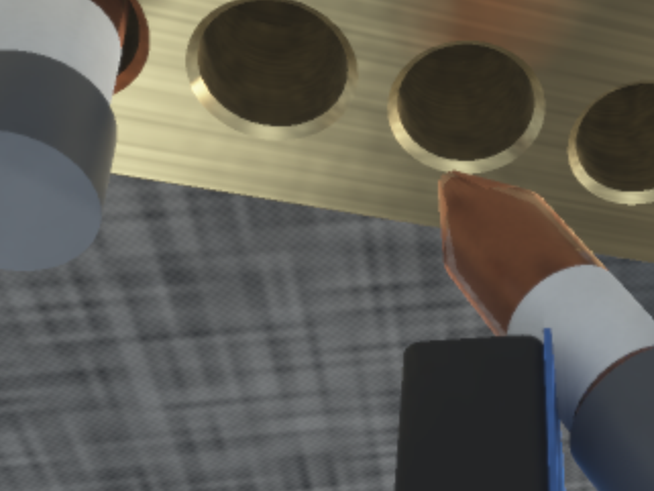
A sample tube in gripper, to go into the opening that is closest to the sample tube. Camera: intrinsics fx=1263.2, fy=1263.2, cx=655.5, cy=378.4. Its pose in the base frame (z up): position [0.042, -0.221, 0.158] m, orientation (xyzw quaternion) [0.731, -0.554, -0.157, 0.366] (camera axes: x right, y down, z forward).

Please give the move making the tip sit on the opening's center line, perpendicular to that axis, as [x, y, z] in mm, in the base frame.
[2.8, -1.8, 0.0]

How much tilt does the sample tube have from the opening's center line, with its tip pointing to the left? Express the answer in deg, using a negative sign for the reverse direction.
22

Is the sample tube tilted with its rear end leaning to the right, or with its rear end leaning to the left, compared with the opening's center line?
Right

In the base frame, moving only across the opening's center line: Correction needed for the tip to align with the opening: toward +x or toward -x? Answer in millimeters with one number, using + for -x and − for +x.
-3

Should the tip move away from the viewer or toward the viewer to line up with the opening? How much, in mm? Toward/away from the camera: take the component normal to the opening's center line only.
Toward, 2 mm

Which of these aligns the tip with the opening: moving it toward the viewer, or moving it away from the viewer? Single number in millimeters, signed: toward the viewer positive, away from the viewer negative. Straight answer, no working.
2

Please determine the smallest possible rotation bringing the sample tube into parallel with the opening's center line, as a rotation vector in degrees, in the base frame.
[-21, -7, 0]

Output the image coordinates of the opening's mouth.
(467, 110)

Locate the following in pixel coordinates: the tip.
(450, 183)

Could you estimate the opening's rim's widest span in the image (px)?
138 px

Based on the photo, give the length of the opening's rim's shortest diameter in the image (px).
116 px

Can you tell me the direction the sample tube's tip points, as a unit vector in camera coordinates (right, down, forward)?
[-0.53, -0.61, 0.59]

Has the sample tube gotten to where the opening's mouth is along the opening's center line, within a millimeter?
No

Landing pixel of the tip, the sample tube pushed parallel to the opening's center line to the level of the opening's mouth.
(444, 128)

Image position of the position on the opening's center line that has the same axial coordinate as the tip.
(474, 164)

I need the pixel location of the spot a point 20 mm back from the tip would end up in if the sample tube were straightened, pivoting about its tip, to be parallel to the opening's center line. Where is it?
(464, 311)

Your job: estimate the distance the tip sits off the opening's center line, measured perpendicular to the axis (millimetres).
3 mm
